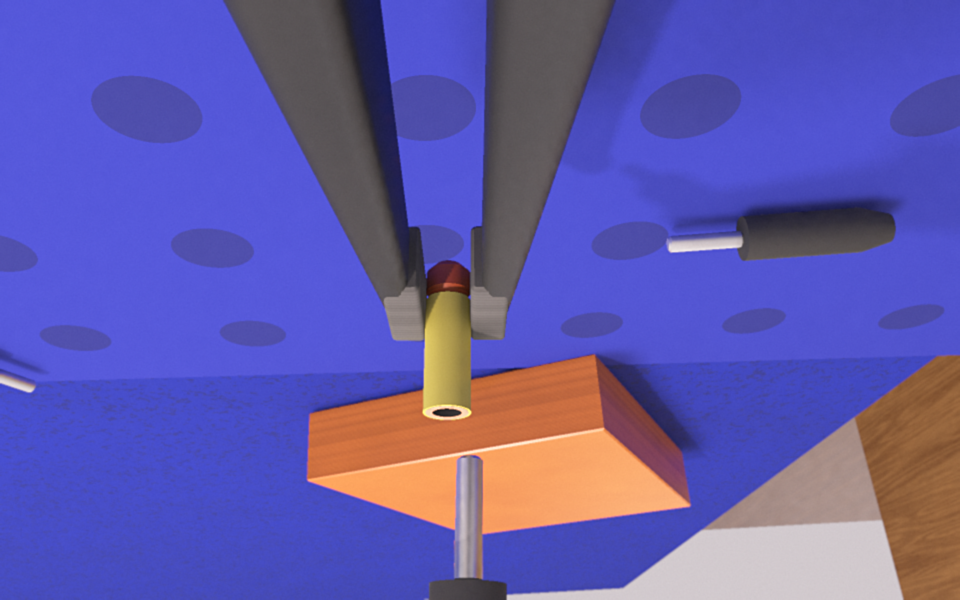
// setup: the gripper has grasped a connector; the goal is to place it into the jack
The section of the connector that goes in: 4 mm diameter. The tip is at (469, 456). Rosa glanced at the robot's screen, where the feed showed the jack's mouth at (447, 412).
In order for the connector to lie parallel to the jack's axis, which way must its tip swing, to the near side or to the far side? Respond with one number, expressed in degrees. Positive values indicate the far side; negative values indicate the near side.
0
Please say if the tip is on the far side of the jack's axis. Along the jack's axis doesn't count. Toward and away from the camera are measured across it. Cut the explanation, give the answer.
No
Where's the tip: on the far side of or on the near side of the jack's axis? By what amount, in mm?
Near side, 1 mm
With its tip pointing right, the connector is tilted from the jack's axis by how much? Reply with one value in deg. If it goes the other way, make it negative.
1
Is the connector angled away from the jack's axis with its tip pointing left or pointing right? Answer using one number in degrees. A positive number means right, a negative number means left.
1
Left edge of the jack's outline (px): (431, 412)
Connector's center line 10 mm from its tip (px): (468, 525)
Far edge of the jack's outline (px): (447, 417)
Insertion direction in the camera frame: [0.00, -0.90, 0.43]
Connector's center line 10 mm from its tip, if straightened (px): (470, 525)
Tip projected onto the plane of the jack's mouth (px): (469, 410)
